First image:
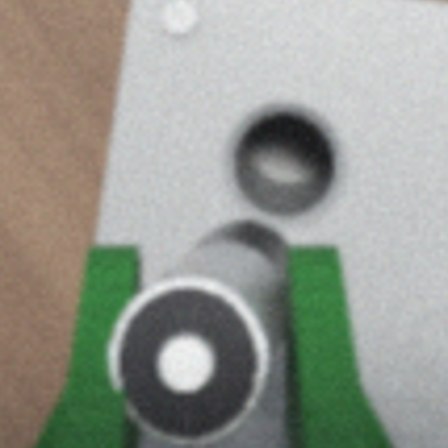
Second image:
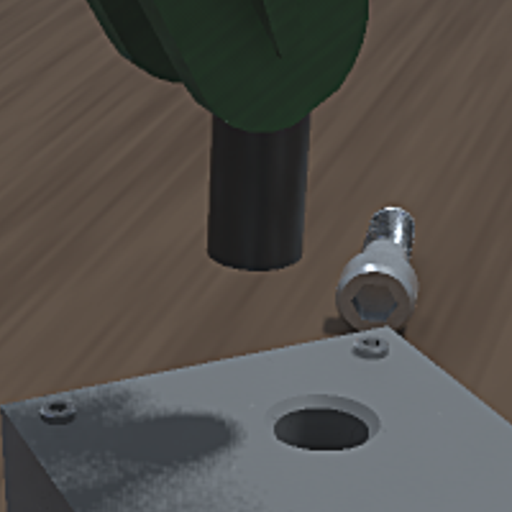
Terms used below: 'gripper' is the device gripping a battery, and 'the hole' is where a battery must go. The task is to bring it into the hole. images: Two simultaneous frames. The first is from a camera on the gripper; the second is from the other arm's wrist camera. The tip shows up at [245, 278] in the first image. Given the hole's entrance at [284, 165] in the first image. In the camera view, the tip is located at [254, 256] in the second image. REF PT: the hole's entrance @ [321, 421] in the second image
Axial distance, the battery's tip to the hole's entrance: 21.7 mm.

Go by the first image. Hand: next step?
Swing the battery's rear end 2 degrees to the right and 3 degrees toward the bottom of the picture, pivoting on its tip. Move the battery 3 mm to the right and 8 mm toward the top of the picture. Then push it straight in.
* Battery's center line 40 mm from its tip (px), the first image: [194, 351]
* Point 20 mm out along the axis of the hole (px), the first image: [278, 190]
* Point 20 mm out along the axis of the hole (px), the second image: [328, 264]
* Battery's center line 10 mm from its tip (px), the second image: [258, 168]
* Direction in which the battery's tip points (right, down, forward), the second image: [0.01, 0.91, 0.41]
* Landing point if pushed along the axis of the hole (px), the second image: [250, 427]
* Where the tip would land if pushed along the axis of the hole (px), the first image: [255, 240]
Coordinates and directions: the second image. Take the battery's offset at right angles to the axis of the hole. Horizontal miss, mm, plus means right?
-8 mm
